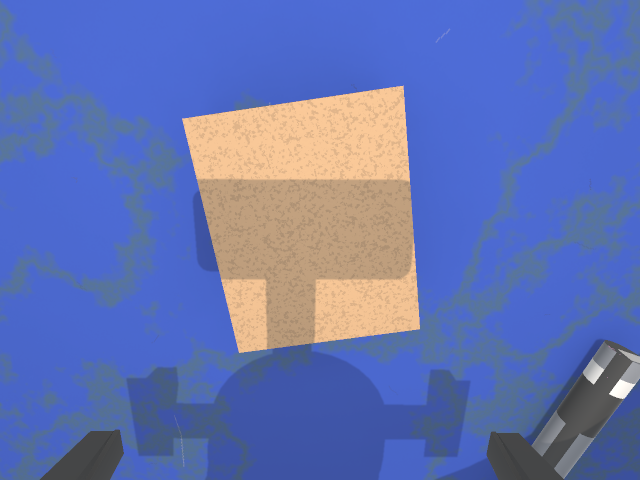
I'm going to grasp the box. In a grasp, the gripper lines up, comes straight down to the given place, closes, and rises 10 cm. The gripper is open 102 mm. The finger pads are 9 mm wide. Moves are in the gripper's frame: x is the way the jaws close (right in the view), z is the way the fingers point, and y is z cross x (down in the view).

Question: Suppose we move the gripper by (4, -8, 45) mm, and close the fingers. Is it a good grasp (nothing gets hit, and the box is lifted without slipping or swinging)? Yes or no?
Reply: No
